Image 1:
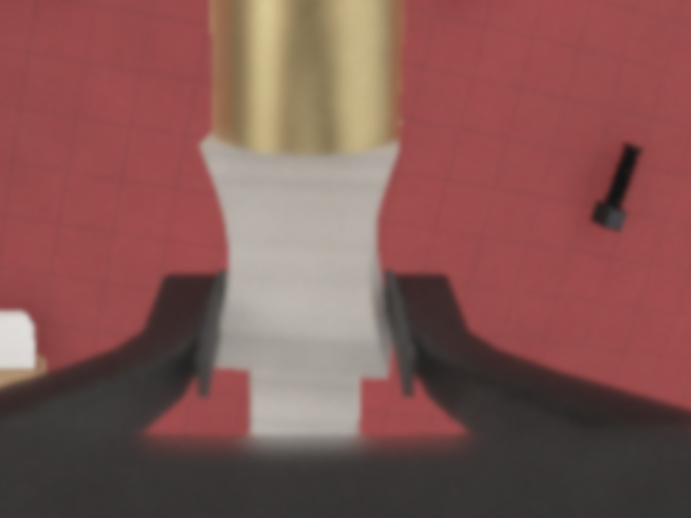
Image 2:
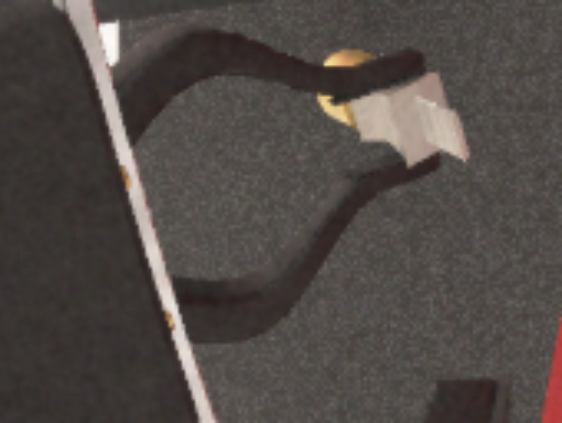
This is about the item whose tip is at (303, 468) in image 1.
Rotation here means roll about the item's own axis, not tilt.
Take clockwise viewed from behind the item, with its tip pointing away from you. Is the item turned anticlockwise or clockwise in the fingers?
clockwise
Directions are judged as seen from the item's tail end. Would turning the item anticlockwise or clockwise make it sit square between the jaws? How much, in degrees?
7° anticlockwise
